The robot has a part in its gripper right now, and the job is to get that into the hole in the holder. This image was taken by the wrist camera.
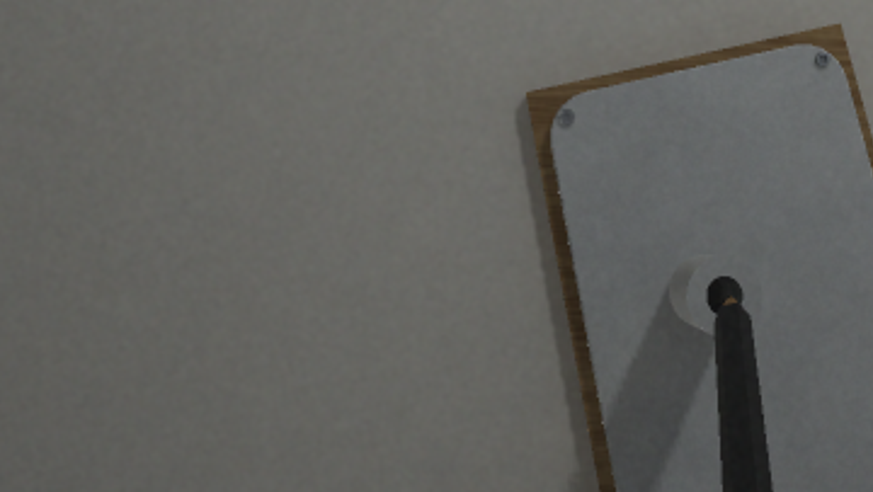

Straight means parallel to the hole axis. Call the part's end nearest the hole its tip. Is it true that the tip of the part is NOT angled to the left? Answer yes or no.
yes
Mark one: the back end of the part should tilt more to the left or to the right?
right
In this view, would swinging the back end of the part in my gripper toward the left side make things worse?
Yes
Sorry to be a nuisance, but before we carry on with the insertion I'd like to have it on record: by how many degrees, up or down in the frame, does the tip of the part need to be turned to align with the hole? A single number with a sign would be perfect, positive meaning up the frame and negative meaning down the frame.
-21°
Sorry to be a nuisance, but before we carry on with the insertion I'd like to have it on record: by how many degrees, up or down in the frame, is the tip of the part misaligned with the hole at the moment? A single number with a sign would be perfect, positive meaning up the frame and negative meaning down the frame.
+21°
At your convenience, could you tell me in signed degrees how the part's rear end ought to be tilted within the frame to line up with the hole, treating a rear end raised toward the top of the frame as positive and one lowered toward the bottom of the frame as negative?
+21°
